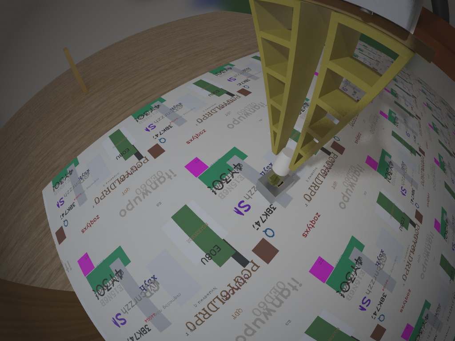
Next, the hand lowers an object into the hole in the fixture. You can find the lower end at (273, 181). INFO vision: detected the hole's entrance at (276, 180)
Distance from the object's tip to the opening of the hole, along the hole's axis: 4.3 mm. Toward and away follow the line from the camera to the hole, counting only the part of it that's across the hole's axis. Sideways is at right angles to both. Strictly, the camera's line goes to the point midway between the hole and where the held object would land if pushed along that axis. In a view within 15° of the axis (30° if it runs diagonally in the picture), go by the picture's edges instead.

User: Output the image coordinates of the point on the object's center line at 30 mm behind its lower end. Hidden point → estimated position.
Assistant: (287, 156)
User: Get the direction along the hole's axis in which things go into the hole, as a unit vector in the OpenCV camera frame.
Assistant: [0.01, 0.54, 0.84]
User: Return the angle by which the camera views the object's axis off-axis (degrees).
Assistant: 46.6 degrees
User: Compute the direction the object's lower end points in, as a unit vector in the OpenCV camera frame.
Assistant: [-0.20, 0.67, 0.72]
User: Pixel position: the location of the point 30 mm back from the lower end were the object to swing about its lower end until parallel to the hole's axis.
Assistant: (281, 161)
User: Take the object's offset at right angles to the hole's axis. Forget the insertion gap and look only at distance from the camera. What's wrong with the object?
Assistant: Too close to the camera.
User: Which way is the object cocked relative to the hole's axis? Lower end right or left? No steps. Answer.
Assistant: Left
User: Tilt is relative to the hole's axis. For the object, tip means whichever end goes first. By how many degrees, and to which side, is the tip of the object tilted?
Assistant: 5.9° to the left
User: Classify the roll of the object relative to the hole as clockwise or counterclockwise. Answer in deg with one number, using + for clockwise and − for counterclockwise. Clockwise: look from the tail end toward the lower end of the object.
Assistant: 1.7
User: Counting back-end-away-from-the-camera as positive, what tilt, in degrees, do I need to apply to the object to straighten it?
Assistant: -14.2 degrees
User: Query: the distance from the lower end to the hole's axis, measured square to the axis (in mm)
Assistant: 6 mm
